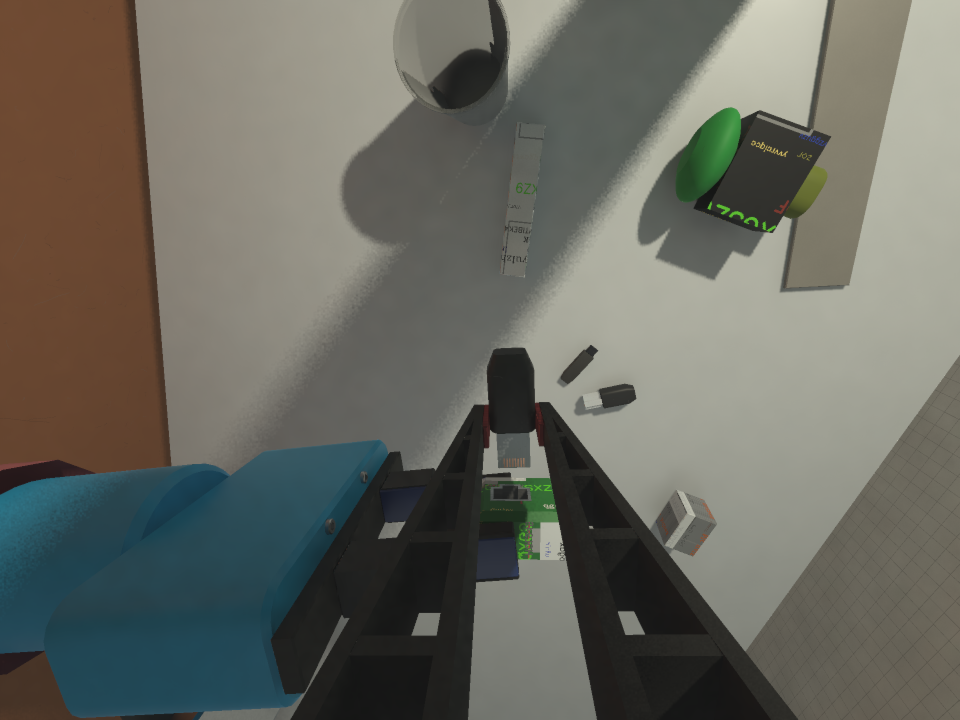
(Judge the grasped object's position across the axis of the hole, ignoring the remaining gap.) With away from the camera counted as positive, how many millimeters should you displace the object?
-4.1 mm
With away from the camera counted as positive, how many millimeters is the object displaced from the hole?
4.1 mm
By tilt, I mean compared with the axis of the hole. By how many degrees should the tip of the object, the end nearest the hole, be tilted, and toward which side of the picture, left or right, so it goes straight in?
2.3° to the left
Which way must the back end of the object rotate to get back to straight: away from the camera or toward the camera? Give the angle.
Away from the camera, 5.6°
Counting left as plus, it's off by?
-1.3 mm
